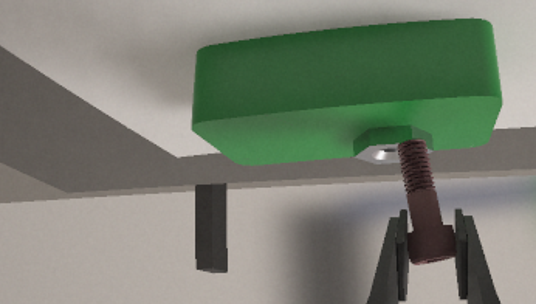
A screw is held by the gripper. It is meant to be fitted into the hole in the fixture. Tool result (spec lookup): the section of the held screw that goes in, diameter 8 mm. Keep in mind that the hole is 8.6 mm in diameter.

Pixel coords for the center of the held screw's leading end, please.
[411, 143]

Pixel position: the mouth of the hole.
[393, 154]

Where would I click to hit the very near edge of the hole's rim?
[393, 149]

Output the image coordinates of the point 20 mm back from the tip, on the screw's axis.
[426, 217]

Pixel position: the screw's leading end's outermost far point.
[411, 148]

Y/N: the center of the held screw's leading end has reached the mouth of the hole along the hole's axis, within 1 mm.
yes

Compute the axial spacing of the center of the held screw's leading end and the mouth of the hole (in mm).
0.6

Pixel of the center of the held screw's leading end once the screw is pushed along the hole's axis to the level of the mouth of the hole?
[411, 141]

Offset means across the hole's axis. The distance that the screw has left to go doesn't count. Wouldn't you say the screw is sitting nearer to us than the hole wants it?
Yes

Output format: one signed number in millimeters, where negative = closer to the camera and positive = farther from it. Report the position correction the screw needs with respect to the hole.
10.9

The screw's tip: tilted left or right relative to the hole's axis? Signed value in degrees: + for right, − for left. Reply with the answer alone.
-7

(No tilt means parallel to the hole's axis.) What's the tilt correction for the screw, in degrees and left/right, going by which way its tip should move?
7° right
